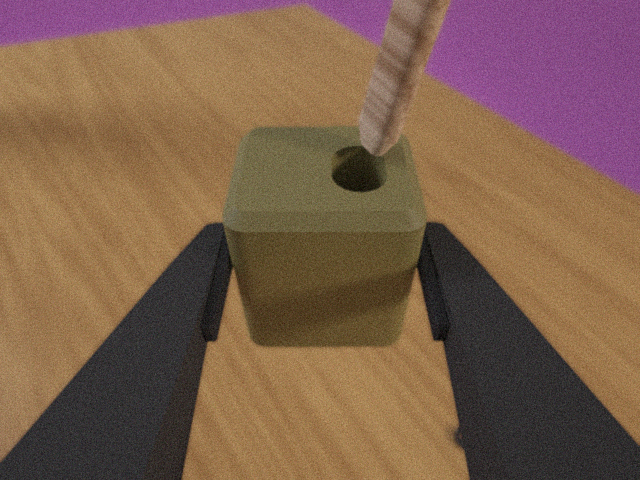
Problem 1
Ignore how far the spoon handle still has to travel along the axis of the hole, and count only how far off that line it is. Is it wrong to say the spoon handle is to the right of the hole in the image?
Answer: No

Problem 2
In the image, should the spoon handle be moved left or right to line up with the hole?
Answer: Left

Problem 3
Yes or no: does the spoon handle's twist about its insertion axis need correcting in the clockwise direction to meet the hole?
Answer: Yes

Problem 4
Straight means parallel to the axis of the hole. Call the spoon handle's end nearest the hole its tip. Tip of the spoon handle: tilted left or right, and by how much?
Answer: Left by 12°

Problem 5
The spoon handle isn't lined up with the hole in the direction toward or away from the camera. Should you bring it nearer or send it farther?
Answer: Nearer

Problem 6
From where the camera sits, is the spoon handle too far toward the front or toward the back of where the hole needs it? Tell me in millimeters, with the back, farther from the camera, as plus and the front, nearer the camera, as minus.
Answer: +5.1 mm
